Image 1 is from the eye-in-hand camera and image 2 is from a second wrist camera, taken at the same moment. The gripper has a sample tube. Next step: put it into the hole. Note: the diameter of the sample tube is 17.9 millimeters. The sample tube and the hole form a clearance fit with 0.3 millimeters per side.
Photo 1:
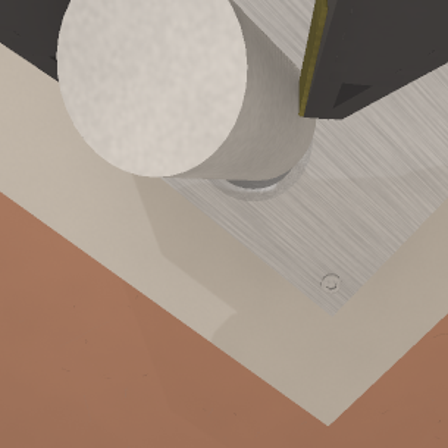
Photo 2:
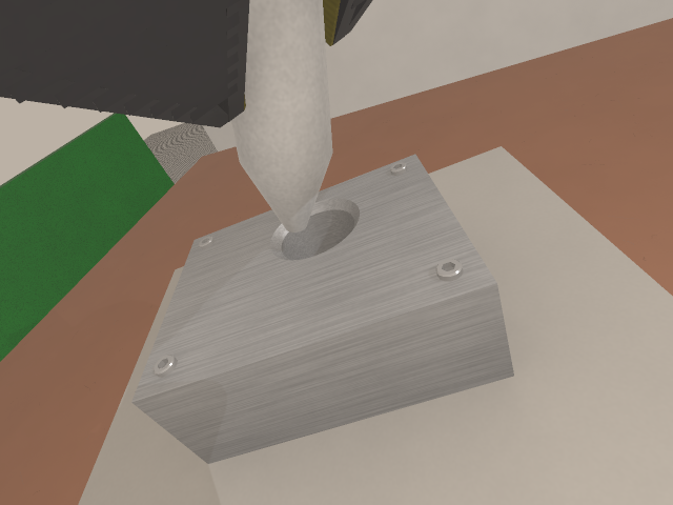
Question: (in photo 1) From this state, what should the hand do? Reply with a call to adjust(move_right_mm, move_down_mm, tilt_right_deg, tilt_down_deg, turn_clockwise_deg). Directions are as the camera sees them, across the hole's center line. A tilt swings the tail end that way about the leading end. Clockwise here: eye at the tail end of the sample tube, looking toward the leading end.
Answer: adjust(-5.2, 2.4, 15, 10, 0)
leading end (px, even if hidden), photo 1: [281, 127]
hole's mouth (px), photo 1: [252, 139]
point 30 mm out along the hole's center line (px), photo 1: [248, 165]
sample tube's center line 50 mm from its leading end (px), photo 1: [156, 73]
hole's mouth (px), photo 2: [313, 227]
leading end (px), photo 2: [296, 227]
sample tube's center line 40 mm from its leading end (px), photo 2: [266, 8]
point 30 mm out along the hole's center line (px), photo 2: [251, 102]
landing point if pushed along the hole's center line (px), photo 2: [304, 243]
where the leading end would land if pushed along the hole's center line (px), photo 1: [280, 125]
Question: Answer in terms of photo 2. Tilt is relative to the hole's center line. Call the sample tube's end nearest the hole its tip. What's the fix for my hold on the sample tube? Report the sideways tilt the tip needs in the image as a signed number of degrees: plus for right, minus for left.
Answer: 17.7°
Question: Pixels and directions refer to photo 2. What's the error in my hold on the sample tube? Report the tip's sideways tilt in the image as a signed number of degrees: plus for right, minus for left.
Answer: -17.7°
